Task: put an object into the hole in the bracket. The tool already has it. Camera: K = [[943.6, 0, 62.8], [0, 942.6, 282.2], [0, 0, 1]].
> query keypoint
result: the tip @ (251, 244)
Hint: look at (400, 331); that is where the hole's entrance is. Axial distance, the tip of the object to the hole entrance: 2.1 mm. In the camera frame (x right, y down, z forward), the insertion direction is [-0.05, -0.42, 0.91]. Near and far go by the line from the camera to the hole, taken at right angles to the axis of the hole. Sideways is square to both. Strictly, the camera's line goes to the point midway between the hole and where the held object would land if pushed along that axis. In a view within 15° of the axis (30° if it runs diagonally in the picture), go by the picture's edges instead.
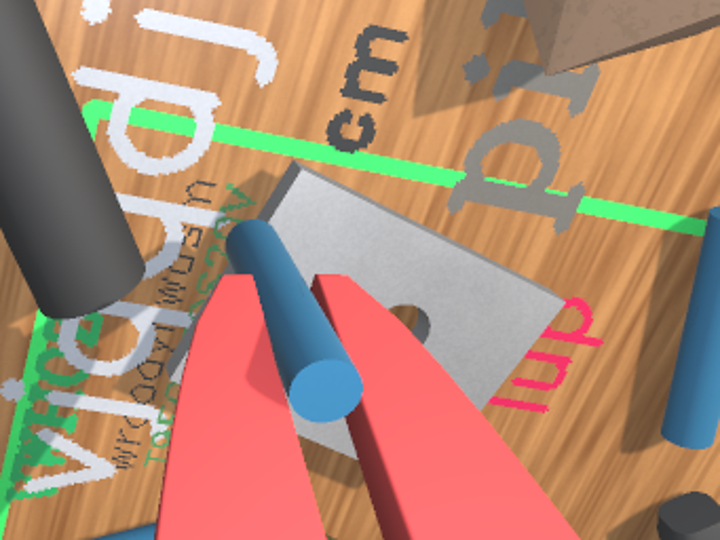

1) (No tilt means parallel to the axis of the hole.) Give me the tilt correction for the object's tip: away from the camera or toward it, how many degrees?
Toward the camera, 1.5°
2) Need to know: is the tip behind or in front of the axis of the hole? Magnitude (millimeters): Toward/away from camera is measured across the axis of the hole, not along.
35.3 mm in front
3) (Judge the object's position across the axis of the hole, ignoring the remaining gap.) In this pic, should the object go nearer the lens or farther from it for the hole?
Farther
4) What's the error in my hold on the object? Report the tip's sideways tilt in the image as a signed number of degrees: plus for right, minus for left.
1.7°
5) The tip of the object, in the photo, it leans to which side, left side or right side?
right
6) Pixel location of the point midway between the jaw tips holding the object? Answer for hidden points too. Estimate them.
(279, 286)
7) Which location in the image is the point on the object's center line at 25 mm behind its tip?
(281, 303)
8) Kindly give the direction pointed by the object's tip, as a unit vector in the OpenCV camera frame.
[-0.01, -0.42, 0.91]
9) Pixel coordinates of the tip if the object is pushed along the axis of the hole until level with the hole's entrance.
(249, 240)
